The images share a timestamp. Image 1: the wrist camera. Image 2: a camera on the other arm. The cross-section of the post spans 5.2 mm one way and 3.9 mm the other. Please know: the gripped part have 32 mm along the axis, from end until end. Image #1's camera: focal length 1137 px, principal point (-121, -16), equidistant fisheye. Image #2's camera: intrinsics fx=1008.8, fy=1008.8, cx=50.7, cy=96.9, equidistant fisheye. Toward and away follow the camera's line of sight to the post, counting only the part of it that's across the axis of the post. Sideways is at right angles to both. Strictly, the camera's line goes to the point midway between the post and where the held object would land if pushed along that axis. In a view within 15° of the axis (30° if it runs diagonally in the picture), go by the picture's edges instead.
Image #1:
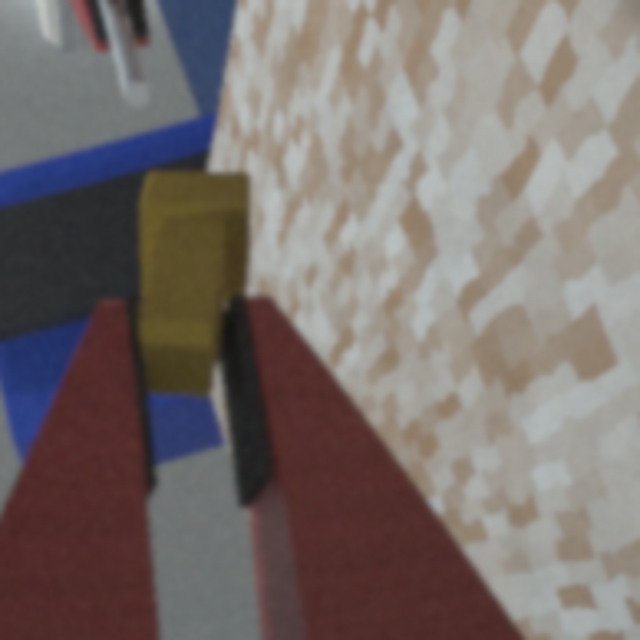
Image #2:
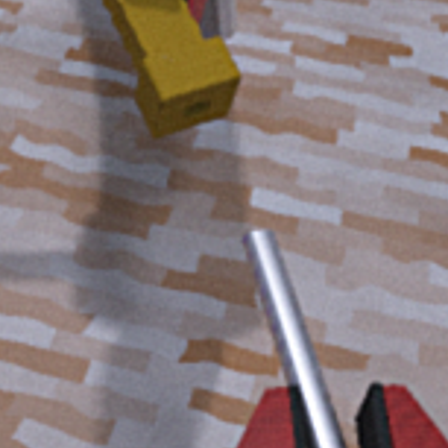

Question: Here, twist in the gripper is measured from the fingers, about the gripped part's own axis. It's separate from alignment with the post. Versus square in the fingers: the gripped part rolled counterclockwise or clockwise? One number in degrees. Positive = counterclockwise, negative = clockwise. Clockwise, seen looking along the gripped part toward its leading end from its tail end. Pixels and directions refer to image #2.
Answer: 7.1
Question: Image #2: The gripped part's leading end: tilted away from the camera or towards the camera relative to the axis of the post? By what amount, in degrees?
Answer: 18.4° away
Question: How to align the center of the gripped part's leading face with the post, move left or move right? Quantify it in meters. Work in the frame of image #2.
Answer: 0.0027 m right
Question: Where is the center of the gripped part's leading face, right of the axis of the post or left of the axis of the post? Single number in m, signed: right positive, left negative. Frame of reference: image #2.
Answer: -0.0027
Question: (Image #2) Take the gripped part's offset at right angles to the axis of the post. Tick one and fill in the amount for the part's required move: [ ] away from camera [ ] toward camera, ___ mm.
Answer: Toward camera, 3.3 mm
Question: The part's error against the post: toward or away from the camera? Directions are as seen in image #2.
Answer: Away
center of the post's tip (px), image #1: (136, 94)
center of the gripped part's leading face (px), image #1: (199, 220)
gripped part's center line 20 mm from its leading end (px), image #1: (186, 302)
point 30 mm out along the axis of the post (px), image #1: (168, 219)
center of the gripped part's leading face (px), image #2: (197, 108)
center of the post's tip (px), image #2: (258, 238)
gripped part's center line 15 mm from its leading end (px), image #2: (163, 41)
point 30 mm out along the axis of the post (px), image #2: (211, 102)
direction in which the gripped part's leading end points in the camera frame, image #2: [0.35, 0.81, -0.47]
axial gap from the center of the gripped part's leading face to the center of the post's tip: 0.0328 m
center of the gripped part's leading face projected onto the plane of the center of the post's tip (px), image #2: (245, 255)
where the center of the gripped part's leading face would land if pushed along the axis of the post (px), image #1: (160, 83)
